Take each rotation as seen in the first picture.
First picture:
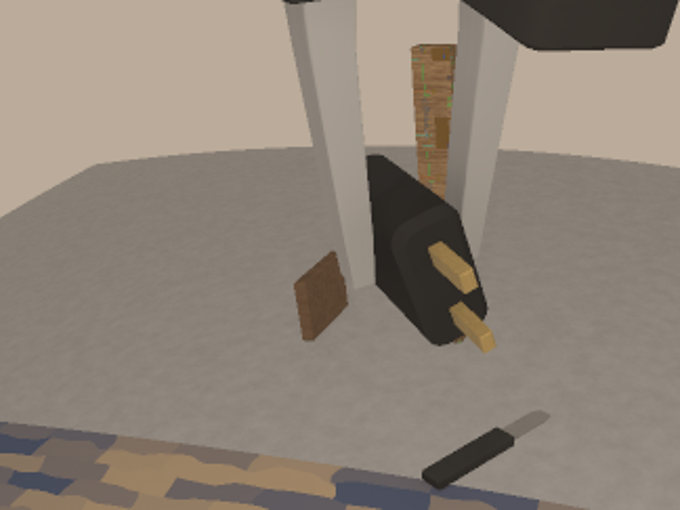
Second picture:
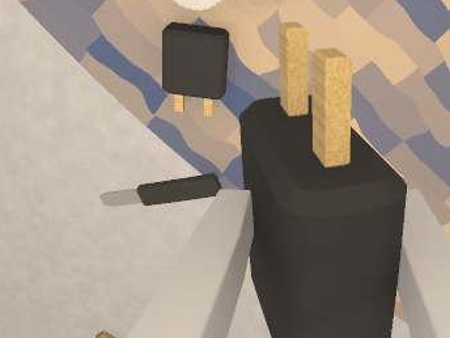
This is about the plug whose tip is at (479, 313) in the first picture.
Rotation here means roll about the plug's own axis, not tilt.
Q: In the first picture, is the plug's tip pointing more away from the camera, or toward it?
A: toward

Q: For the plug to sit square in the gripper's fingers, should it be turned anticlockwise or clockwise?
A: clockwise
